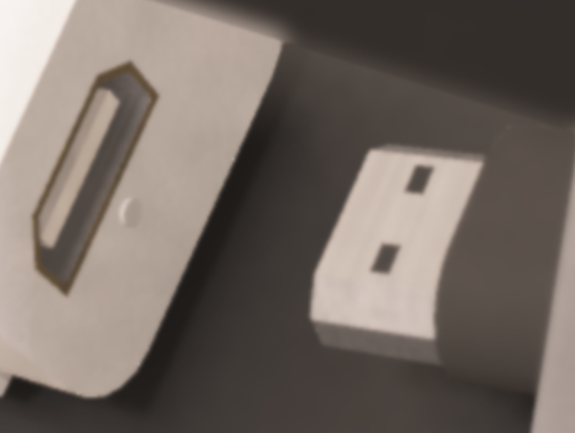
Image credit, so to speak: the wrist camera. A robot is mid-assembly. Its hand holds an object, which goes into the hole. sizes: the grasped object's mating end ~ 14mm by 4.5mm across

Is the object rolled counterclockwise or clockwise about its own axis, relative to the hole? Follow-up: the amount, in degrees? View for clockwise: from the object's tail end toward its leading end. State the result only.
Clockwise, 11°
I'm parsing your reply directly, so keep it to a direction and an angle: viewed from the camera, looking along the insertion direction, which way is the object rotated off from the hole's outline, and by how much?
clockwise 11°
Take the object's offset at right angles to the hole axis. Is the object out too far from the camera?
Yes
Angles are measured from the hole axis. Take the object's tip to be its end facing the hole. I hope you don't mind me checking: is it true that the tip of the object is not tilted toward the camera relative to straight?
No
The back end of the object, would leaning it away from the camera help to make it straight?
No
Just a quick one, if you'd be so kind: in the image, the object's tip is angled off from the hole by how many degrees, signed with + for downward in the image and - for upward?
+4°
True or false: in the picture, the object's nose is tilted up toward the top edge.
False
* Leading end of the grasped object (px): (349, 234)
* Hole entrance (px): (89, 171)
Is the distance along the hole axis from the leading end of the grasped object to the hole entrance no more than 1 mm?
No
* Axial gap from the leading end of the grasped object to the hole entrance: 18.7 mm
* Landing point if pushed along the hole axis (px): (125, 184)
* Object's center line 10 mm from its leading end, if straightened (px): (485, 264)
